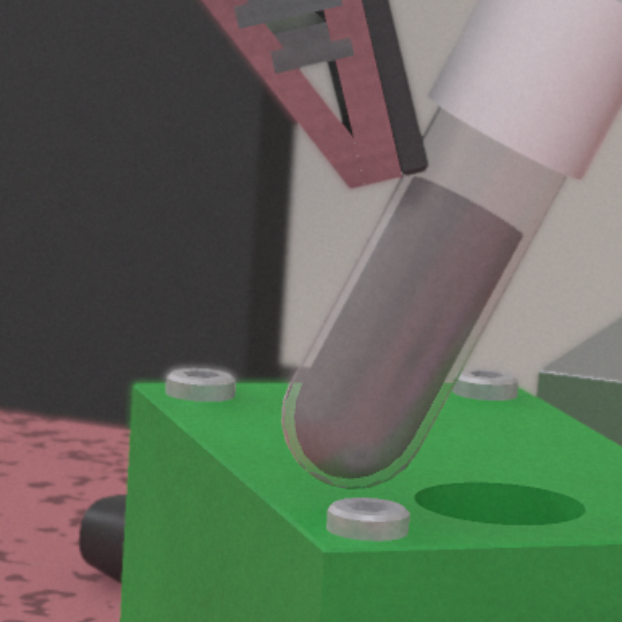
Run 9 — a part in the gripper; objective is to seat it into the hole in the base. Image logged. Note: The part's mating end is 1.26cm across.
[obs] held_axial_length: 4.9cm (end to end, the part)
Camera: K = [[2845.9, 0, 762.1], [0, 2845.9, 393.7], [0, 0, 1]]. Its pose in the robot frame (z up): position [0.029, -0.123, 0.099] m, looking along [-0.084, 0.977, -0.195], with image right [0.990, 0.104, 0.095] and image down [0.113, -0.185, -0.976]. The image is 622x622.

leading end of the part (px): (321,478)
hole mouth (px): (500,503)
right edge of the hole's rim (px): (585,509)
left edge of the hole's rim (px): (414,497)
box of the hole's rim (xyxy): [414, 482, 585, 525]
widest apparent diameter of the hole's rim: 172 px
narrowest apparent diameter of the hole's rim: 41 px
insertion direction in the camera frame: [-0.10, 0.98, 0.19]
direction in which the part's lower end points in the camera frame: [-0.48, 0.87, 0.11]
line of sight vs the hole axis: 76°
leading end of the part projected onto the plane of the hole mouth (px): (319,501)

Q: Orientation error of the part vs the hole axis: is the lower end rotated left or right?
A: left

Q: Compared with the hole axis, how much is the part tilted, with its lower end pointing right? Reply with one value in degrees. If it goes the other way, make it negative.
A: -24

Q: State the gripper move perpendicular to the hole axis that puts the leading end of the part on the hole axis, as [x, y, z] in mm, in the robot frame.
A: [14.6, 6.9, 0.0]

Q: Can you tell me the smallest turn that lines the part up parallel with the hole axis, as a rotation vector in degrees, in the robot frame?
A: [6, -23, 0]

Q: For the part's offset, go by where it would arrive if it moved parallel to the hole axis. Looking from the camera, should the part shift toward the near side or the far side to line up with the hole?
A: Far side

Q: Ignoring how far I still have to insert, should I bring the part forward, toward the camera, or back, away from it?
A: I should bring it back.

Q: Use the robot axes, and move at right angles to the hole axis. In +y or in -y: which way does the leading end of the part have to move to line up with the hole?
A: +y
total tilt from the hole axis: 24°
